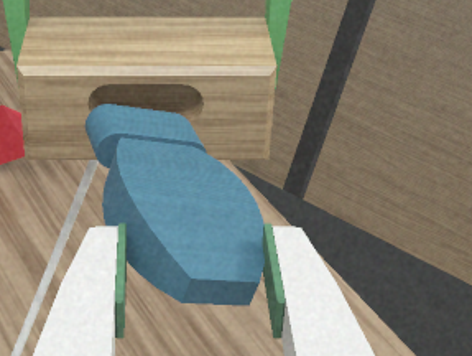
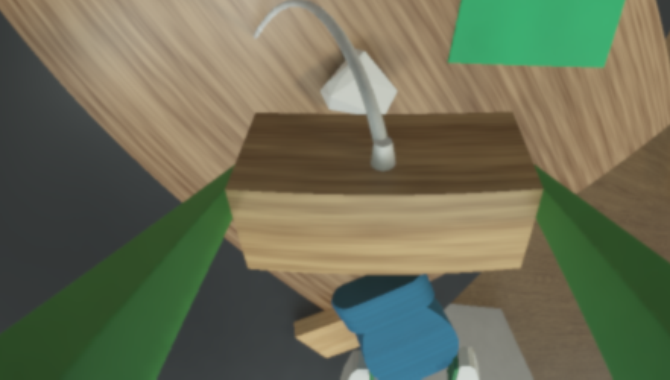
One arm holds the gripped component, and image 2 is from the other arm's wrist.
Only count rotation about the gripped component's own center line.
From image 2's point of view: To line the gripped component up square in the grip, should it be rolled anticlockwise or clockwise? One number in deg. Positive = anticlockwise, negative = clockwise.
-18
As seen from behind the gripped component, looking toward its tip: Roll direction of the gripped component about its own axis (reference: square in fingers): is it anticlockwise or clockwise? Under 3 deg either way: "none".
Clockwise
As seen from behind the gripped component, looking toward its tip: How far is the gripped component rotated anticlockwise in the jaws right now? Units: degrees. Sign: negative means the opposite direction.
-18
